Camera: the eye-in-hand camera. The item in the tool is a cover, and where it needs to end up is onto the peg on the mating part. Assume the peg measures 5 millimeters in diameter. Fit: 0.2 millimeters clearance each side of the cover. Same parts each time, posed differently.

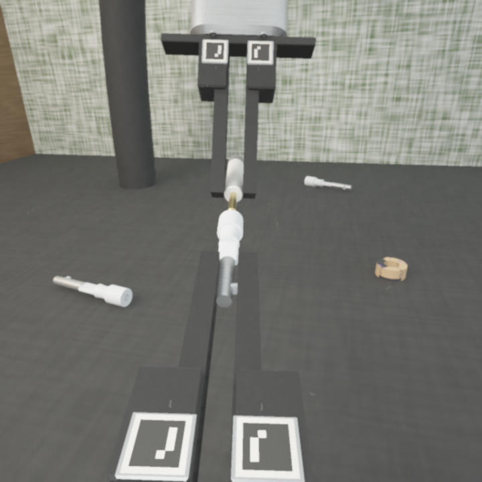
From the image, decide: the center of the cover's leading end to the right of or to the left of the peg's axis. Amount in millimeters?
0.0 mm
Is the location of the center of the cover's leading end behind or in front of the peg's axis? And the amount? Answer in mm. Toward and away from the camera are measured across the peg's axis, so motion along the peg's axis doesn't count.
0.0 mm

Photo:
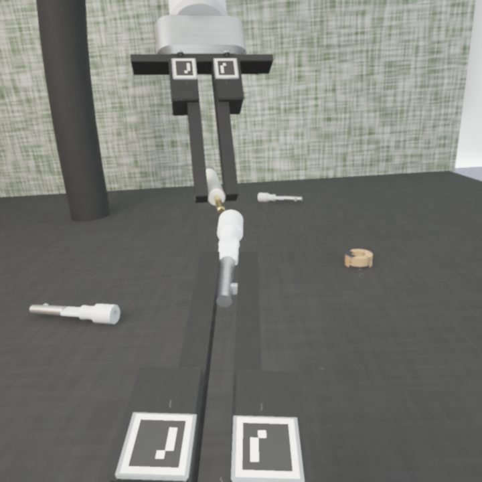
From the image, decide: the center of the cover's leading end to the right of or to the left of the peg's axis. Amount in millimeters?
3.5 mm right
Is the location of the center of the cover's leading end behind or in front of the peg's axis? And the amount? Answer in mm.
2.0 mm in front

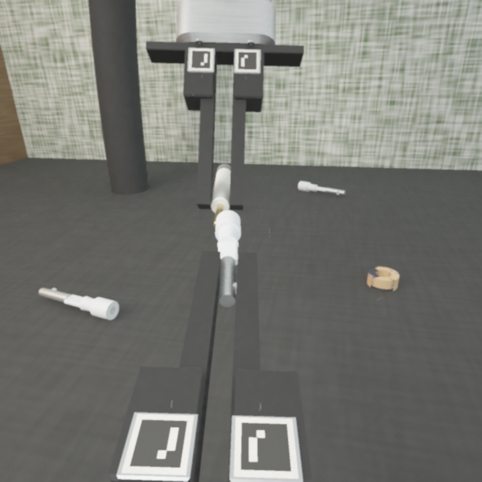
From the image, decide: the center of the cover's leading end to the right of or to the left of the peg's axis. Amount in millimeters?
5.7 mm right
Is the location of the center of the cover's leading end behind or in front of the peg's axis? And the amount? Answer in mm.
4.7 mm in front

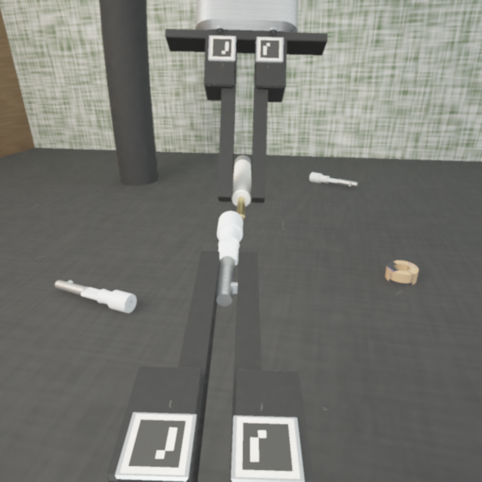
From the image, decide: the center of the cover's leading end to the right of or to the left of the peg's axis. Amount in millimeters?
5.5 mm left
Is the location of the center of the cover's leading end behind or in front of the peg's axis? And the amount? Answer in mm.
2.2 mm behind

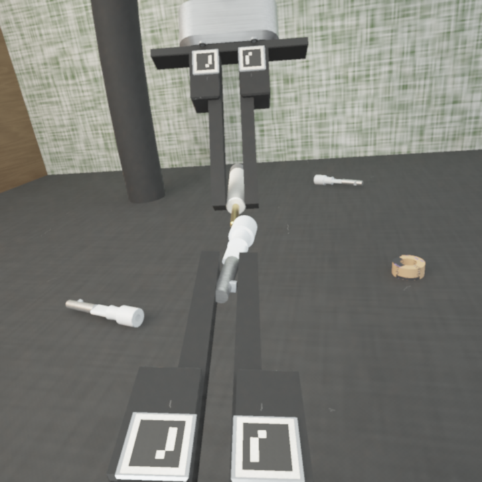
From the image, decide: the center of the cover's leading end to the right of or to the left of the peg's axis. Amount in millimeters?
6.3 mm right
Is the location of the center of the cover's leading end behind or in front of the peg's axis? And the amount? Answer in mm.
0.4 mm in front

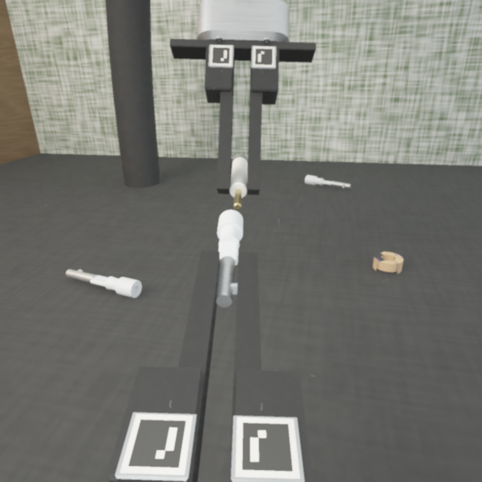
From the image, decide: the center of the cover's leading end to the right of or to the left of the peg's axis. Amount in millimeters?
3.2 mm left
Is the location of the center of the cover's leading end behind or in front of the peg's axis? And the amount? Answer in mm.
3.9 mm in front

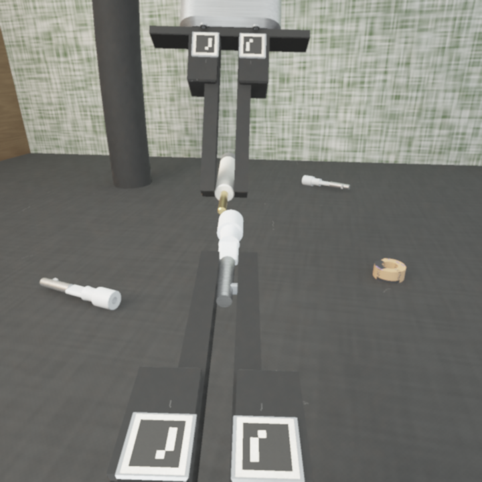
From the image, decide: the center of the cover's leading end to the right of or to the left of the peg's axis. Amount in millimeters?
5.9 mm right
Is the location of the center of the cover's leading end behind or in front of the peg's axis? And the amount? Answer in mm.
4.1 mm behind

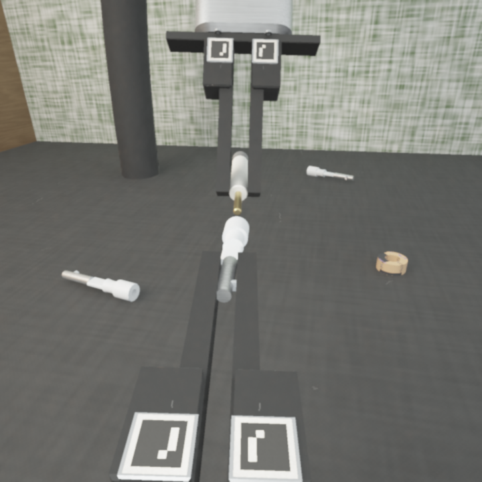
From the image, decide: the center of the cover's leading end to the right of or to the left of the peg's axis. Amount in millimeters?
0.4 mm right
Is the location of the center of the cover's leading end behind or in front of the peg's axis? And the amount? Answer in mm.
1.2 mm behind
